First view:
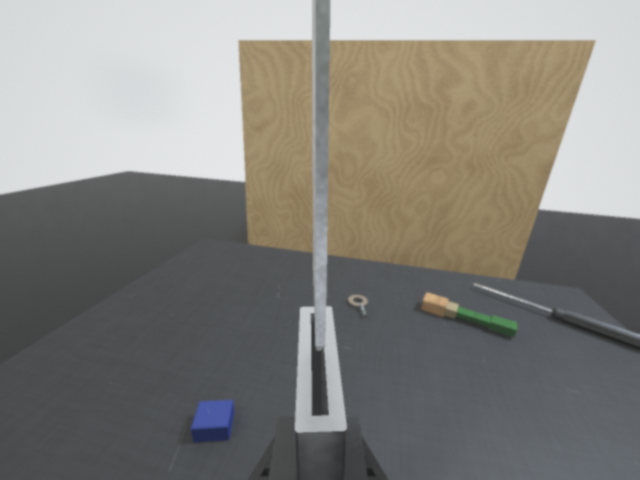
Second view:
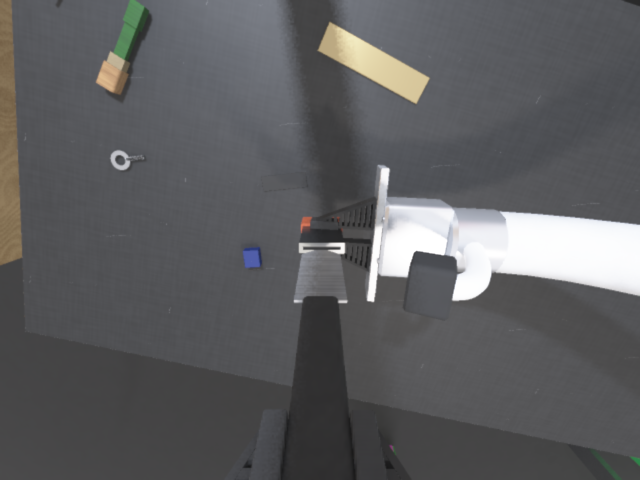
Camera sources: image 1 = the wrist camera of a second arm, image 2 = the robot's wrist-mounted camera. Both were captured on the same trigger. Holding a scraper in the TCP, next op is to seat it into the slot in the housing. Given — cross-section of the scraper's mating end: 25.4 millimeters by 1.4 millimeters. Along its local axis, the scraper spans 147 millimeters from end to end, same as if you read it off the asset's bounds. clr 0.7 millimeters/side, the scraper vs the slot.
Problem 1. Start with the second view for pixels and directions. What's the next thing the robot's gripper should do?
It's lined up and straight, so guide it straight in.

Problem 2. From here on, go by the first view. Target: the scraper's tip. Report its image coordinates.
[317, 332]

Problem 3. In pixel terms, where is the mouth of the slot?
[317, 353]

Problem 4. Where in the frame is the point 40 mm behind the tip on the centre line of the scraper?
[318, 106]

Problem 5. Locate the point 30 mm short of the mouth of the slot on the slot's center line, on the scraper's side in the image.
[317, 207]

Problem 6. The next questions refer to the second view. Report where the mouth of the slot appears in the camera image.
[321, 248]

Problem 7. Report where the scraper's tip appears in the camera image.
[321, 250]

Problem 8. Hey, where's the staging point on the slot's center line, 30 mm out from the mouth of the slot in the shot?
[321, 266]

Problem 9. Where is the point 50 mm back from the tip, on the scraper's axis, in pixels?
[320, 285]

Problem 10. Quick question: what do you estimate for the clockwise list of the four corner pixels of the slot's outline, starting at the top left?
[302, 246], [340, 246], [340, 250], [302, 249]

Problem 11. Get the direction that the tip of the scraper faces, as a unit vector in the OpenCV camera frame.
[0.01, -0.33, 0.94]

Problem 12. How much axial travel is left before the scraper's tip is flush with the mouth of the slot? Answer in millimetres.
4.8 mm

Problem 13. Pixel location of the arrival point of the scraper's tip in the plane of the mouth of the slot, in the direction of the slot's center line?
[321, 248]

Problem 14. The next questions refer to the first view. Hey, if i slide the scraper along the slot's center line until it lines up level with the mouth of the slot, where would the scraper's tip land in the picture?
[317, 352]
